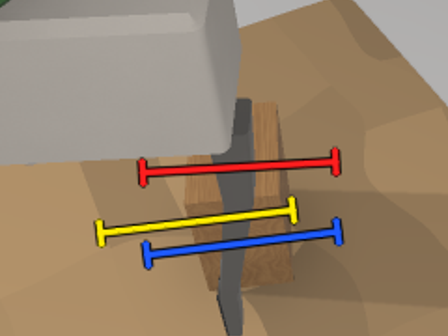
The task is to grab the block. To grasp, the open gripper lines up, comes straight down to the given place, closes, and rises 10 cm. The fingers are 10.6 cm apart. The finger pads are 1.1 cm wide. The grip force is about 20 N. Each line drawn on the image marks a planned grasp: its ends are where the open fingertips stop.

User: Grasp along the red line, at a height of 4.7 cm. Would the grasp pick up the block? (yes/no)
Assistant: yes
